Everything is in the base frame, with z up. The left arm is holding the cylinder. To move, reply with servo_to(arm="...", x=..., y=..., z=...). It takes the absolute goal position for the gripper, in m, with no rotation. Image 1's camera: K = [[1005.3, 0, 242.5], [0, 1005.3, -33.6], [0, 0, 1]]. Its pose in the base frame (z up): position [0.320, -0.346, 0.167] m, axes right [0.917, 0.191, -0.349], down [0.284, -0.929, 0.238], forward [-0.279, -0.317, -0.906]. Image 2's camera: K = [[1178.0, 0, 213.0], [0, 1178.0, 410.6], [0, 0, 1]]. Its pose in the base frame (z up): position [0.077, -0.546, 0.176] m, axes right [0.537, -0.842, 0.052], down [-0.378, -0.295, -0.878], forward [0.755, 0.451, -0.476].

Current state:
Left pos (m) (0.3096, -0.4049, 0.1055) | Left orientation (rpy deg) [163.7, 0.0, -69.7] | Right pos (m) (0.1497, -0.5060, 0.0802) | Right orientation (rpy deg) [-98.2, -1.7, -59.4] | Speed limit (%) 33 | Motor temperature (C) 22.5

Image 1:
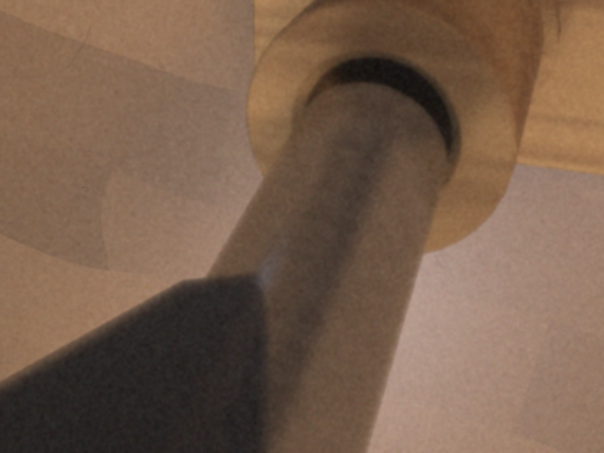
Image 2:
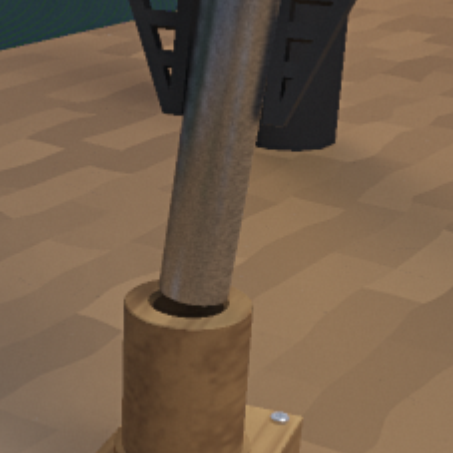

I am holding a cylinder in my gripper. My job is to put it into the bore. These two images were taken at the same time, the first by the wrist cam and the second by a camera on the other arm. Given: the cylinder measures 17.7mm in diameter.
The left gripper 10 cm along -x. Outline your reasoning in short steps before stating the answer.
Now at (0.3096, -0.4049, 0.1055)
Move by (-0.1000, 0.0000, 0.0000)
x: 0.3096 - 0.1000 = 0.2096
y: -0.4049 + 0.0000 = -0.4049
z: 0.1055 + 0.0000 = 0.1055
Final answer: servo_to(arm="left", x=0.2096, y=-0.4049, z=0.1055)
